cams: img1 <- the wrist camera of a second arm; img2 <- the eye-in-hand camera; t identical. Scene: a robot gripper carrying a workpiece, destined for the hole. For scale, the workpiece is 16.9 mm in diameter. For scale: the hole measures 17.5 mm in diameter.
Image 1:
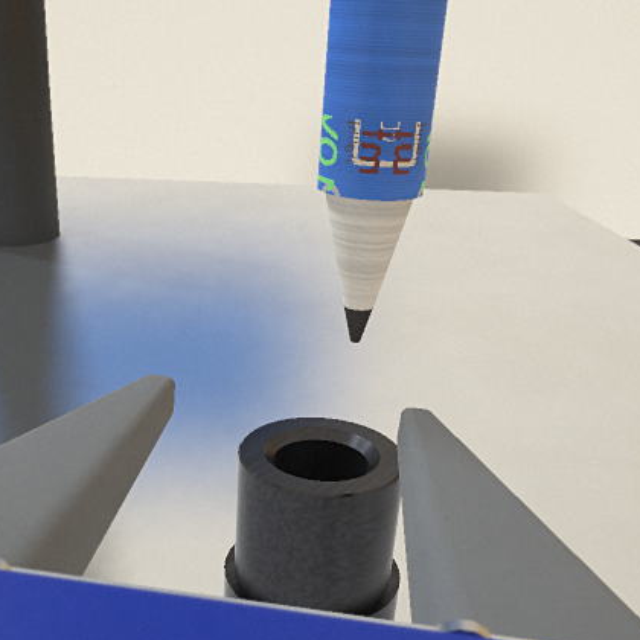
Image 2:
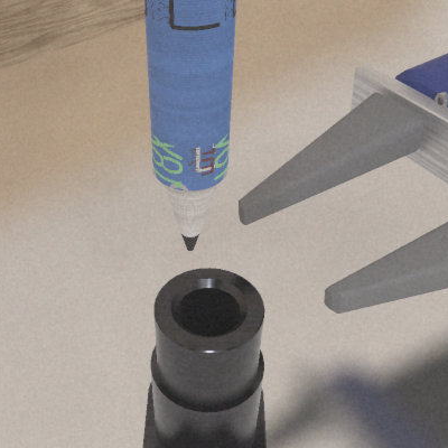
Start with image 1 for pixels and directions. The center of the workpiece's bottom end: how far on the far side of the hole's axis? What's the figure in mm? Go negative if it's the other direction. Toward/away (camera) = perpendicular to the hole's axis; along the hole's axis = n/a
3.6

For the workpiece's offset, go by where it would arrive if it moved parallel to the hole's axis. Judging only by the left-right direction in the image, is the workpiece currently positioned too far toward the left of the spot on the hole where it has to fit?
No

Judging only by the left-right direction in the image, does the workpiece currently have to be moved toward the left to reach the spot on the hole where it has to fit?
Yes
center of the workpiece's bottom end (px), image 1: (355, 341)
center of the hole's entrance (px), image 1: (321, 452)
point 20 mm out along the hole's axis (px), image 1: (330, 349)
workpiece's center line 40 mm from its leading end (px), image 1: (379, 91)
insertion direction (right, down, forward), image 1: [-0.04, 0.88, 0.47]
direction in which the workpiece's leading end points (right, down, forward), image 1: [-0.04, 0.88, 0.47]
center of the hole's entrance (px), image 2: (209, 306)
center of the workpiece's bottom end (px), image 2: (190, 248)
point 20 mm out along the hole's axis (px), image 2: (210, 255)
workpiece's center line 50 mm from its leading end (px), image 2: (190, 67)
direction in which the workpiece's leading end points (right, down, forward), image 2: [0.00, 0.72, 0.69]
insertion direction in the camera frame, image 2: [0.00, 0.72, 0.69]
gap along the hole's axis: 20.5 mm
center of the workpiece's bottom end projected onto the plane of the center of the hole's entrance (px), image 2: (190, 301)
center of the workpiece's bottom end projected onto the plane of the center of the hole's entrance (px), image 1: (344, 445)

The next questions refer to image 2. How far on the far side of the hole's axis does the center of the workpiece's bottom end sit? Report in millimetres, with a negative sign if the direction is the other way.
1.6

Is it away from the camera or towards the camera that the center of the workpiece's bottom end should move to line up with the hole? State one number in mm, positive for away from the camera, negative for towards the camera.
-1.6
